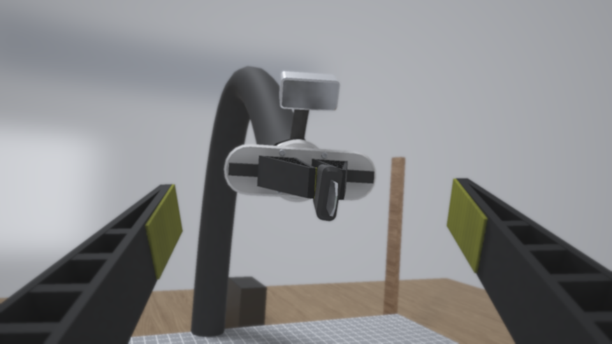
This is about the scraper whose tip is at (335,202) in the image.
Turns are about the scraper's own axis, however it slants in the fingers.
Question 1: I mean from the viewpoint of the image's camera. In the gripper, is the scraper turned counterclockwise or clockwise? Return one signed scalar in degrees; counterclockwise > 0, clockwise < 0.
-5

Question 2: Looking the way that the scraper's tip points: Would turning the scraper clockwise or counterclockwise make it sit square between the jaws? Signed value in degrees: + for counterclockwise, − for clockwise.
-5

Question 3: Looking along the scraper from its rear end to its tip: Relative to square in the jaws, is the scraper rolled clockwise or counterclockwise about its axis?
Counterclockwise
